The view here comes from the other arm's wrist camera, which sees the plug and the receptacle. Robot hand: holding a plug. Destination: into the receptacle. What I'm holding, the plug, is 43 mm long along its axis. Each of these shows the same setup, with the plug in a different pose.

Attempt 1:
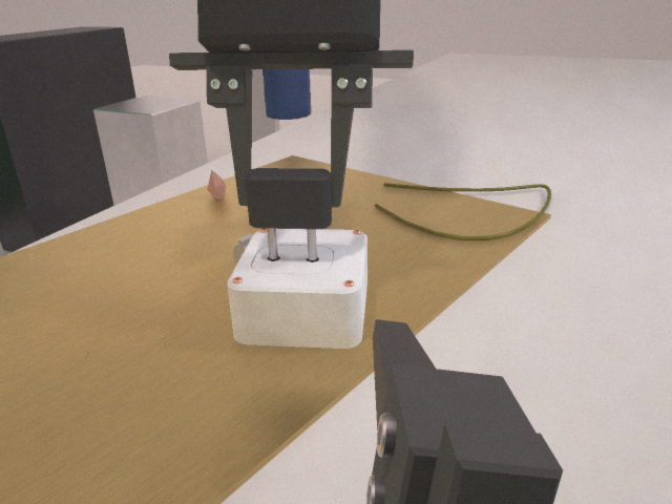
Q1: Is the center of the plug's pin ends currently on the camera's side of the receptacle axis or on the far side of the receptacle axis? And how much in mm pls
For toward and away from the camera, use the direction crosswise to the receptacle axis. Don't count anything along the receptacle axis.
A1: 0 mm
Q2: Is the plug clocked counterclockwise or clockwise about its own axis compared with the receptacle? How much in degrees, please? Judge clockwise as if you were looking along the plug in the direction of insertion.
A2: 0°
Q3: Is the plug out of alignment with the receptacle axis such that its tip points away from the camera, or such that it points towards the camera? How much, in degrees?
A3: 0°
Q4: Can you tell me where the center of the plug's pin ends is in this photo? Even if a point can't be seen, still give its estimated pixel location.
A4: x=293, y=258

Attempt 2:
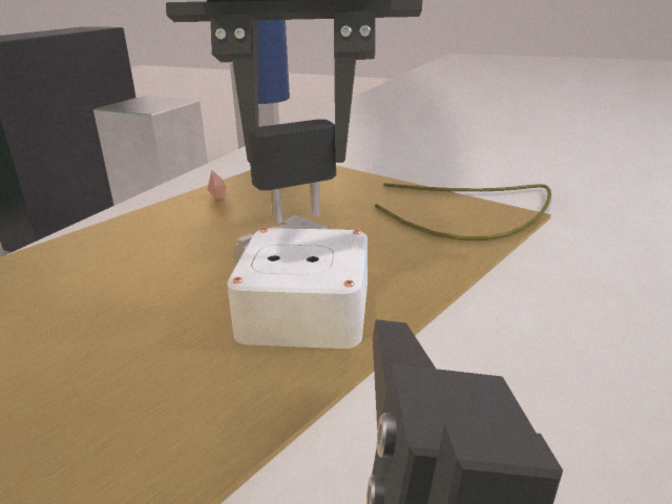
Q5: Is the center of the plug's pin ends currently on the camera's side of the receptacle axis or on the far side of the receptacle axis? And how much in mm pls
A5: 0 mm
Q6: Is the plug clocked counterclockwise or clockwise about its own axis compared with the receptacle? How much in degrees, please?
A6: counterclockwise, 31°
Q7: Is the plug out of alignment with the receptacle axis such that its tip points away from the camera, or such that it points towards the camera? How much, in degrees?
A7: 0°
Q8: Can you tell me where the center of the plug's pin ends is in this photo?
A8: x=297, y=218
